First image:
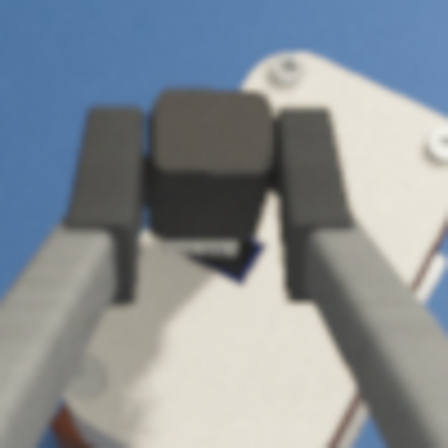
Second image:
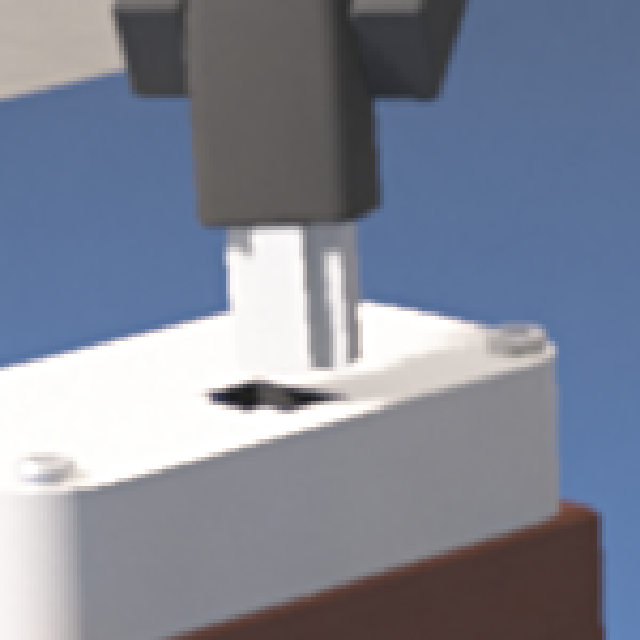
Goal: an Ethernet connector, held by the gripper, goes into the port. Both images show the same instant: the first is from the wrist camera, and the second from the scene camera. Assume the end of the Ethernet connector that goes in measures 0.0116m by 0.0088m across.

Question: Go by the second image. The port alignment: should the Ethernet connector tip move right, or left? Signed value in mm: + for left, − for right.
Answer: 3.0
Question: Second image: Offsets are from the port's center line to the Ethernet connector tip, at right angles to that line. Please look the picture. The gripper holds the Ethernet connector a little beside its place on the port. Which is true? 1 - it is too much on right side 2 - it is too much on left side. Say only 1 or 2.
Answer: 1
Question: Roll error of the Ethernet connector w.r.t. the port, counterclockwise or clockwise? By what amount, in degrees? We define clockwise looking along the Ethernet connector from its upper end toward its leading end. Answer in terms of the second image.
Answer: 30° counterclockwise
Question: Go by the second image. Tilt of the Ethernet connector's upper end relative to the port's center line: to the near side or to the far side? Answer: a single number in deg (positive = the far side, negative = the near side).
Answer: 6
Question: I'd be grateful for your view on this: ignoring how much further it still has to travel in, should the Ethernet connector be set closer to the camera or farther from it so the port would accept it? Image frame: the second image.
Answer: farther
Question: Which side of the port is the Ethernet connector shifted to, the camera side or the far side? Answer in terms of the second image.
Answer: The camera side, 1.6 mm.
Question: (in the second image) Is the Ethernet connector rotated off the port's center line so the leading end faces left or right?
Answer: right
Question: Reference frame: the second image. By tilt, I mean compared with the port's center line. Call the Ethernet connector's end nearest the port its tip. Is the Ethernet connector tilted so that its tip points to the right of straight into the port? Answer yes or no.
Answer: yes
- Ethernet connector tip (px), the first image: (198, 234)
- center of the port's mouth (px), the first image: (218, 246)
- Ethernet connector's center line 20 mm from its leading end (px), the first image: (205, 189)
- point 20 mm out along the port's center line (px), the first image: (219, 191)
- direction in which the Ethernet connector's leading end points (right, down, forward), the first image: [-0.08, 0.41, 0.91]
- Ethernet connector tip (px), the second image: (300, 367)
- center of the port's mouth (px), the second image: (272, 395)
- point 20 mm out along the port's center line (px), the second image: (264, 202)
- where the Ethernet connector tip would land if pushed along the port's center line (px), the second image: (301, 398)
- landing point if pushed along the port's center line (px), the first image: (198, 243)
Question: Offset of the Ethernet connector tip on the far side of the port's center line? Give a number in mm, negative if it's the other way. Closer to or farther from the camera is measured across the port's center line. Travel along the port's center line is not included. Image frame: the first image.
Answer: 0.6
